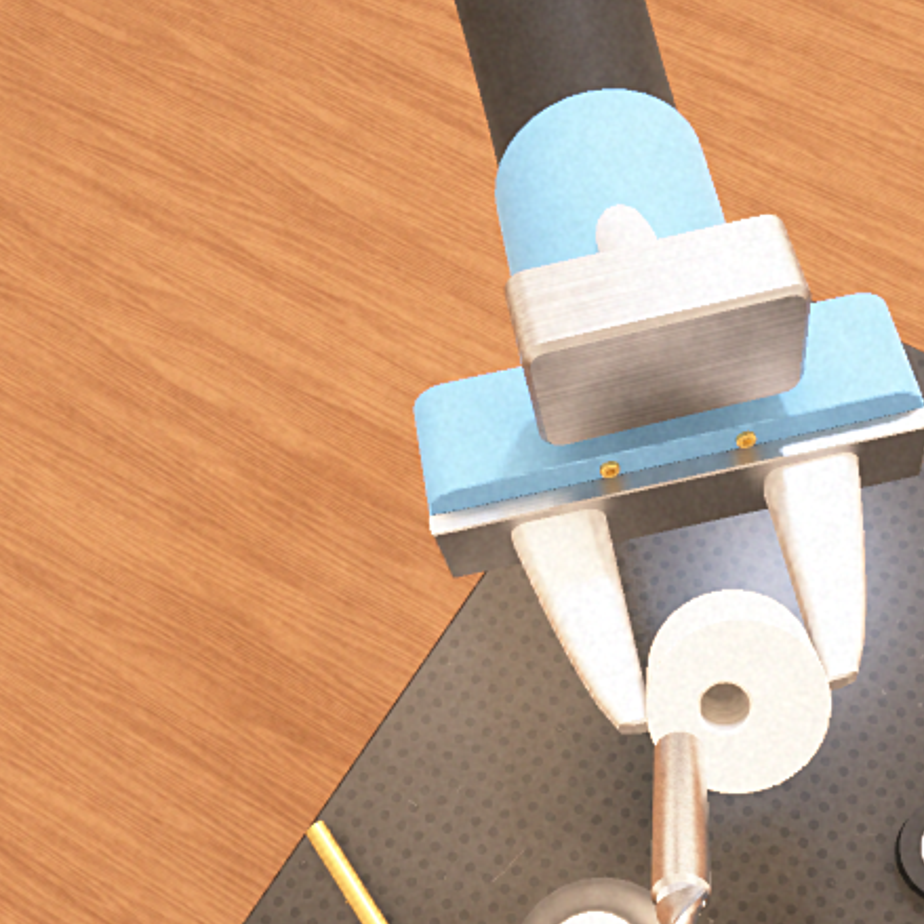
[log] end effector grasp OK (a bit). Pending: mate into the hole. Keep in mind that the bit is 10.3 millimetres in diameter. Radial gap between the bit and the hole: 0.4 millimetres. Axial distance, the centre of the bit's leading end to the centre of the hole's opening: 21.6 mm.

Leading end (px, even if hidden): (679, 749)
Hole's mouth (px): (724, 708)
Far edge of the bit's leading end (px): (681, 765)
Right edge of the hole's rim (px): (750, 705)
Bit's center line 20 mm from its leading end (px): (680, 814)
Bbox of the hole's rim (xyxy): [699, 683, 750, 732]
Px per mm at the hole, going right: 4.6
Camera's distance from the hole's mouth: 24.1 cm
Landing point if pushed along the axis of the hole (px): (678, 714)
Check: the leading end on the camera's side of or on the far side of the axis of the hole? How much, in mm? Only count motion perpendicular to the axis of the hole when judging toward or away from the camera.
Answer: 0 mm
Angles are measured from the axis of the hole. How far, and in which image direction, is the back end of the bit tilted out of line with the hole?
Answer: 2° to the left
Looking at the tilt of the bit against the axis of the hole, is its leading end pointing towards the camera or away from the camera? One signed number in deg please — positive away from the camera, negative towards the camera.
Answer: -17
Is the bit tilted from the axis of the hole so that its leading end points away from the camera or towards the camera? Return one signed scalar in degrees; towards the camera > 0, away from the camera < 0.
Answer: 17
